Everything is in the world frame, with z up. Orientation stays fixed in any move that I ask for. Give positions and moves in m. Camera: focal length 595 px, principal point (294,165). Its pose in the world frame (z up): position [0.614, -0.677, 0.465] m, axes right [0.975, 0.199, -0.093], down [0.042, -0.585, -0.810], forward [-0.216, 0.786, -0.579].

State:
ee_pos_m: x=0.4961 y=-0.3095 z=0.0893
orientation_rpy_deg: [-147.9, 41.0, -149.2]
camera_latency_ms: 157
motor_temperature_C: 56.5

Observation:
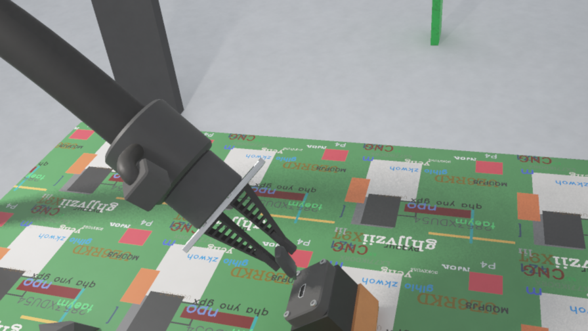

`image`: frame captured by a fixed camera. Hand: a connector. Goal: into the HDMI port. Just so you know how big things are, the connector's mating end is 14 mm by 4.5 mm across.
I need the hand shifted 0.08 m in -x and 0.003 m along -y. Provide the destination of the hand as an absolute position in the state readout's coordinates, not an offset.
x=0.4161 y=-0.3125 z=0.0893
